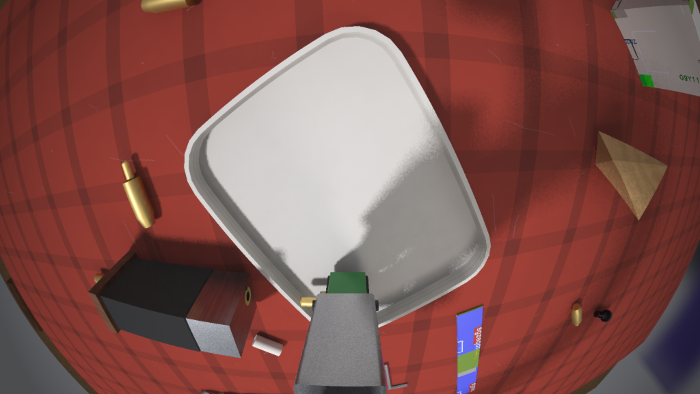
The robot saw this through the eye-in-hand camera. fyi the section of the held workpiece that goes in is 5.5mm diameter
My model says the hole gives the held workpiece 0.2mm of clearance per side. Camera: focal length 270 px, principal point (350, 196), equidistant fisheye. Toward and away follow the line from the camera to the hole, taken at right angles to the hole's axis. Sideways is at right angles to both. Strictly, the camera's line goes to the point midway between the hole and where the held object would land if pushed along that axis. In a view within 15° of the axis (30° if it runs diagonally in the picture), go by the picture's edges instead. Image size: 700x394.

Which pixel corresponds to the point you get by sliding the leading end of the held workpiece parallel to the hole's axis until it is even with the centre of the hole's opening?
(248, 297)
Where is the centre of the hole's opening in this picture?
(247, 296)
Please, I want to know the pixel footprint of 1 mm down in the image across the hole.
1.7
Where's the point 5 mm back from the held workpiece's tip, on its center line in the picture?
(309, 301)
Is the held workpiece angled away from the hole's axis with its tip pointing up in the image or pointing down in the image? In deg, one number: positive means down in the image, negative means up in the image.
0
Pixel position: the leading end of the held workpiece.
(300, 301)
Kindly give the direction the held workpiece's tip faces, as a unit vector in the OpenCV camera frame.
[-1.00, 0.01, 0.02]
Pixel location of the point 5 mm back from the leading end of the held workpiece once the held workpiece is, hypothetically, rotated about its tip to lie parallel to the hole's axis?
(309, 301)
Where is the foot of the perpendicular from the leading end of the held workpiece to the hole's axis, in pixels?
(300, 300)
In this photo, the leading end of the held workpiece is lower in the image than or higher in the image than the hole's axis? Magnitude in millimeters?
lower, 0.8 mm
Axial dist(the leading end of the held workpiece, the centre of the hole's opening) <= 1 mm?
no
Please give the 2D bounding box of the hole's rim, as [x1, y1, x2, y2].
[246, 291, 249, 301]
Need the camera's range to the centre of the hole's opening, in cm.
16.0 cm
